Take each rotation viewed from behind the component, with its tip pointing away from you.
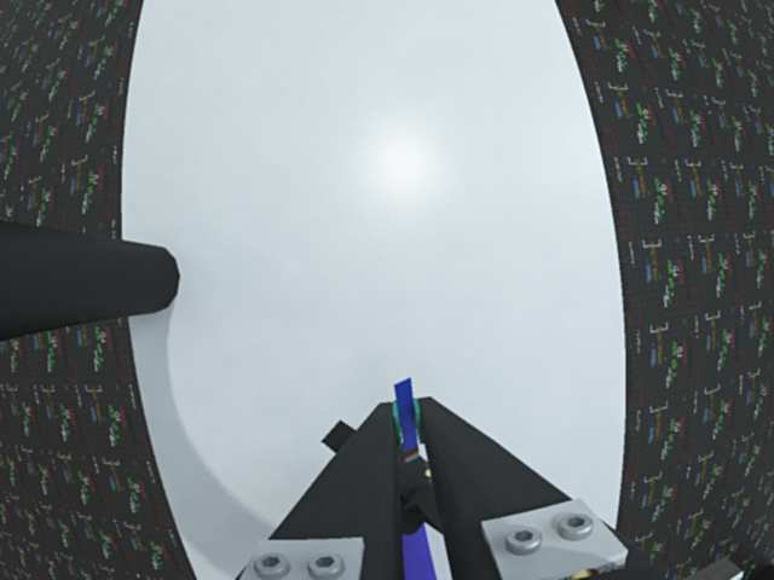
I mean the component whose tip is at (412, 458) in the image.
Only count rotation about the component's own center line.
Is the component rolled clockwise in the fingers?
no
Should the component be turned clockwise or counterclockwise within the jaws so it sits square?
clockwise
